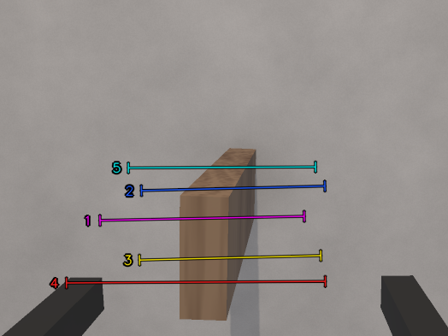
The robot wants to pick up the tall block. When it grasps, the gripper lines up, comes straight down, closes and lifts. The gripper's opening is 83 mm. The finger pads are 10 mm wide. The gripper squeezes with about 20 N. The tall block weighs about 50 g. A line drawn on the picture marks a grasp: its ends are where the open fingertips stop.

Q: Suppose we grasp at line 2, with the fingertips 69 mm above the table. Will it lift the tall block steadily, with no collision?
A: Yes.
